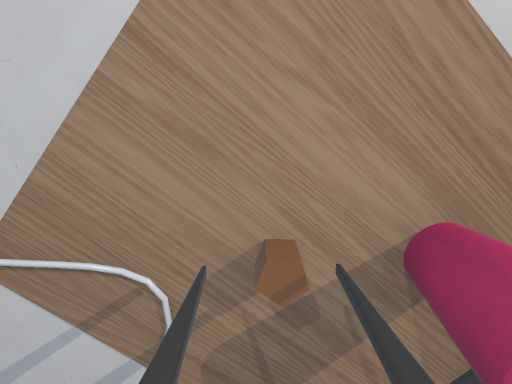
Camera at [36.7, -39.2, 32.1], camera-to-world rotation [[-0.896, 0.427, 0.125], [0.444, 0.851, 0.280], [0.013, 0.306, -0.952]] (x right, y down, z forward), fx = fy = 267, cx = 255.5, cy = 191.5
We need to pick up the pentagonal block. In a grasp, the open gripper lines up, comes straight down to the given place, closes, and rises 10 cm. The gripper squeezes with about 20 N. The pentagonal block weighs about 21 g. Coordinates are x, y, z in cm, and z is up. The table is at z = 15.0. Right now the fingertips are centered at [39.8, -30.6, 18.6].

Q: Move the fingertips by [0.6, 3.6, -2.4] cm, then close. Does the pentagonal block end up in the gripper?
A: No
